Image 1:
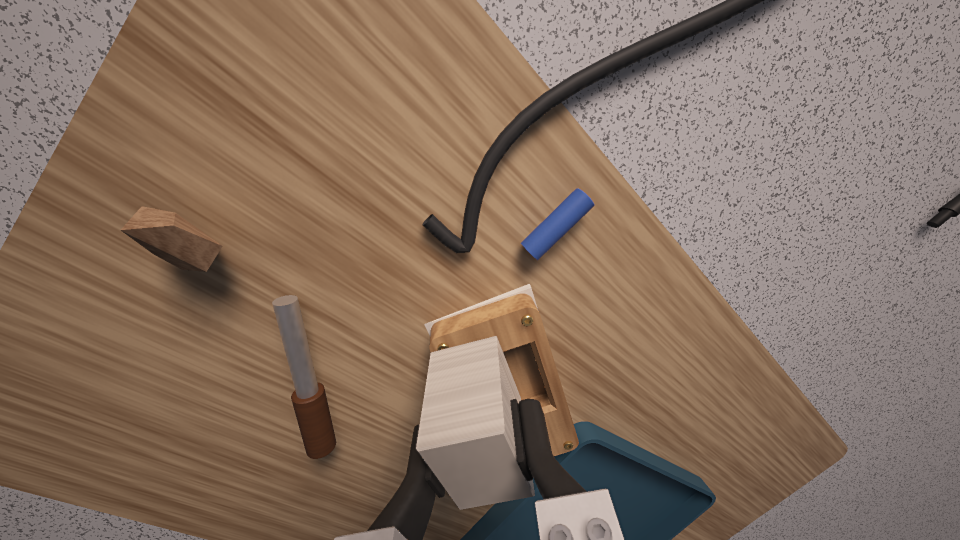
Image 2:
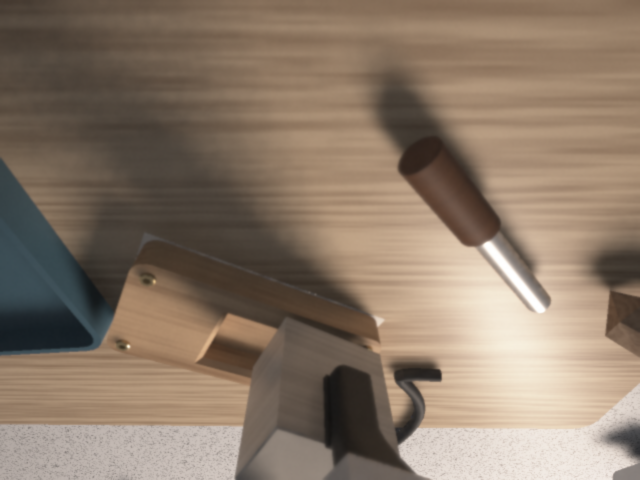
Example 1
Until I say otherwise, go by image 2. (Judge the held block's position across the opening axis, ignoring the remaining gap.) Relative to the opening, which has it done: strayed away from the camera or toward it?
toward
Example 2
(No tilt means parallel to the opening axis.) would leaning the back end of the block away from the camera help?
yes
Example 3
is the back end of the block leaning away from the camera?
no
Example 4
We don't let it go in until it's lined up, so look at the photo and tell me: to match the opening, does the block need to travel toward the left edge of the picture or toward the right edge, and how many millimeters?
Toward the left edge, 19.0 mm
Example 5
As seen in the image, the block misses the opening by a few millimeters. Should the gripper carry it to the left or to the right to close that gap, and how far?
To the left, 19.0 mm
